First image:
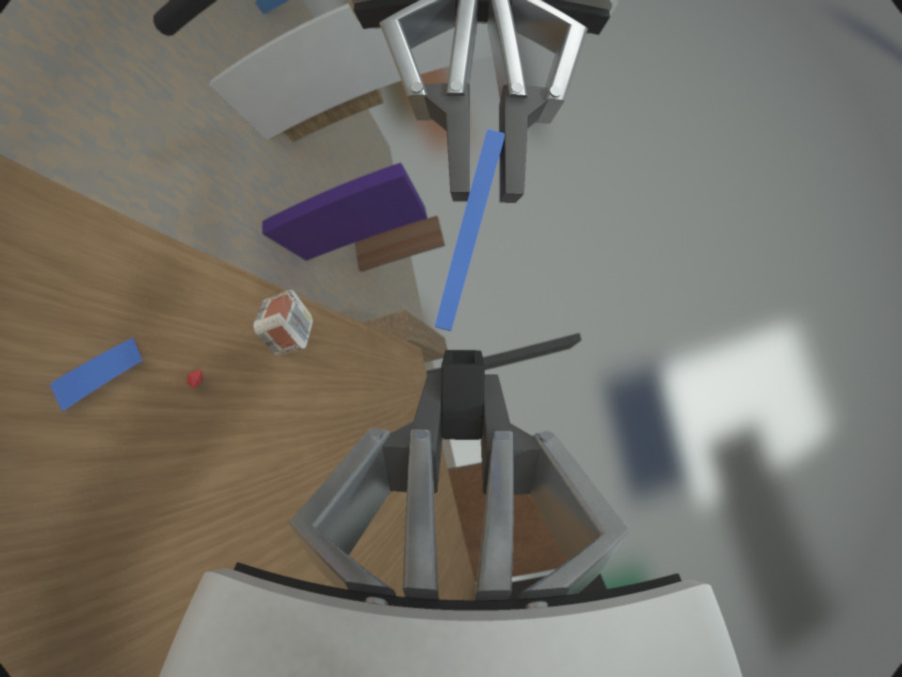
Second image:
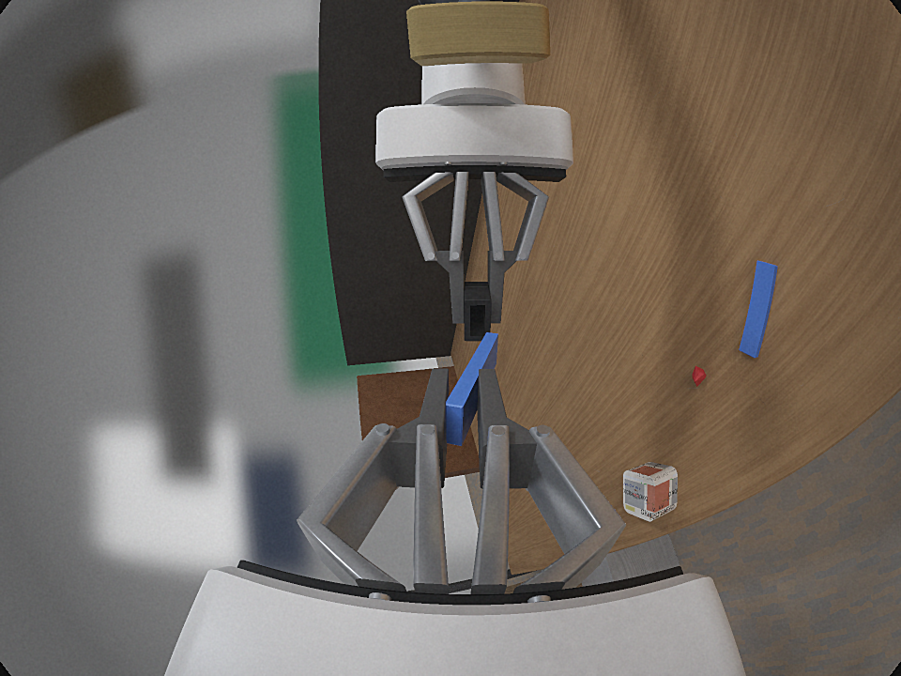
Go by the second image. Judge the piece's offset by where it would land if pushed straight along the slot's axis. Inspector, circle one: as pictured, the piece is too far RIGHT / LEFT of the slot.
Right
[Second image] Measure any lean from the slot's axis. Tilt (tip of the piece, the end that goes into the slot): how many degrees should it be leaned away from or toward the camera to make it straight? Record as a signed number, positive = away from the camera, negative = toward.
-11°
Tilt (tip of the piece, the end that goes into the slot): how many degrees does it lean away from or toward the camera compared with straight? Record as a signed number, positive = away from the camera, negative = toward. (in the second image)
11°
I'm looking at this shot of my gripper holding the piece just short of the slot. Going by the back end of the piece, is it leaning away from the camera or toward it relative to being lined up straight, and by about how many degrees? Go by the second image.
Toward the camera, 11°
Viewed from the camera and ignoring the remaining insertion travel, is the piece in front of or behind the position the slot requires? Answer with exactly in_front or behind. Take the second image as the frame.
behind
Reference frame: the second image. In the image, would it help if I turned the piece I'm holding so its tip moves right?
No
